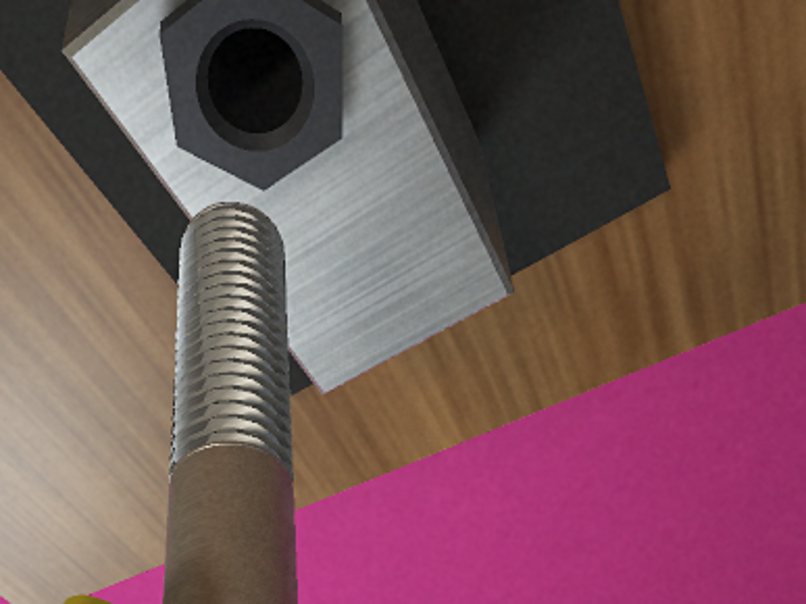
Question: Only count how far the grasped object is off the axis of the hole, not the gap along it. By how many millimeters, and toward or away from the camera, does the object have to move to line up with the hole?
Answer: 2.5 mm toward the camera.
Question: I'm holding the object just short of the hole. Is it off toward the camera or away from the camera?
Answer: It's off away from the camera.
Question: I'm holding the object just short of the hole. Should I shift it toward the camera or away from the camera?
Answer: I should shift it toward the camera.
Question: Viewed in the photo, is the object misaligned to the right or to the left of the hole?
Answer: Left
